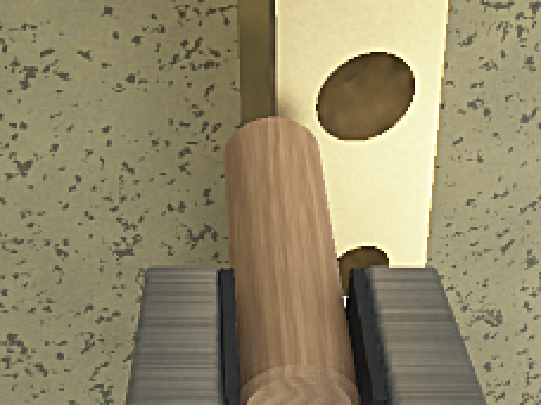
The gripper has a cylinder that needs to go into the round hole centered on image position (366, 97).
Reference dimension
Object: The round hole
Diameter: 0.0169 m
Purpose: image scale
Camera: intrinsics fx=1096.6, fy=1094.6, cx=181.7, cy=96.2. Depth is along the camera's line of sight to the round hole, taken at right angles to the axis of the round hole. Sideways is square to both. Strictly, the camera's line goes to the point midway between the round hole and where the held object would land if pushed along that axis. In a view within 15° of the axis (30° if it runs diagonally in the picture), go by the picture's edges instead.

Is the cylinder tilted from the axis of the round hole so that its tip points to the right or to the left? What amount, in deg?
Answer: Right, 14°
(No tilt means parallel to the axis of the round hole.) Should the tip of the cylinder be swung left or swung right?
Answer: It should be swung left.
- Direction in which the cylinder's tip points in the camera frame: [0.00, -0.59, 0.81]
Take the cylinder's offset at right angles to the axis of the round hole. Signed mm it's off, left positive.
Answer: 17.2 mm
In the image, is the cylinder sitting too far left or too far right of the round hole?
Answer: Left
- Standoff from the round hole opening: 1.7 mm
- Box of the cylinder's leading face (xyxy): [230, 118, 312, 182]
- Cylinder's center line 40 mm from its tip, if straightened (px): (366, 328)
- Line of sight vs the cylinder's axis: 39°
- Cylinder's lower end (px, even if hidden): (271, 151)
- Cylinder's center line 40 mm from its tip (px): (291, 346)
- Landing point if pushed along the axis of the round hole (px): (268, 145)
